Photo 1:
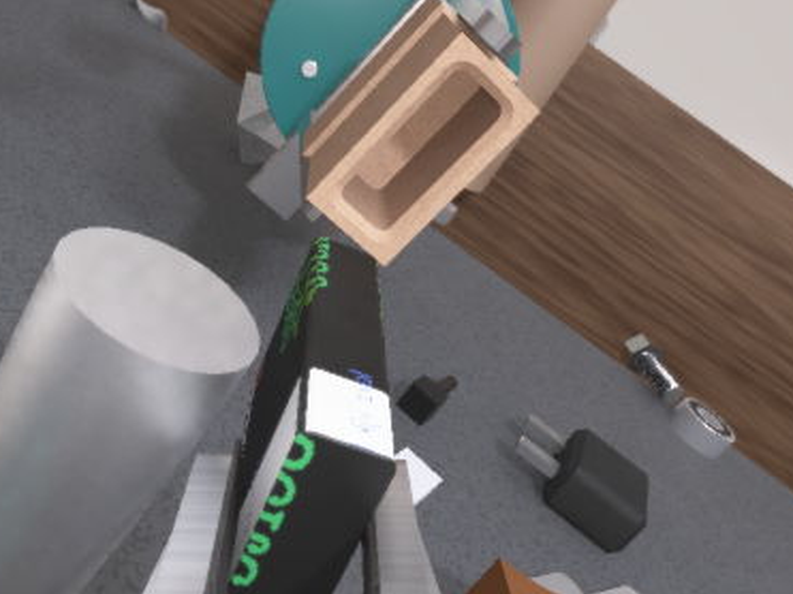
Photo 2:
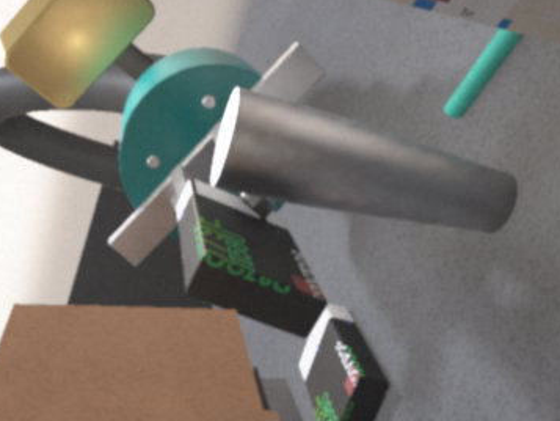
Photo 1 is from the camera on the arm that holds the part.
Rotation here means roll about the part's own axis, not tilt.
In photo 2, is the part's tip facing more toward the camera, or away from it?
Toward
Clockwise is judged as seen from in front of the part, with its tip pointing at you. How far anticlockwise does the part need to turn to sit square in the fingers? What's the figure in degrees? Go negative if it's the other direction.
-20
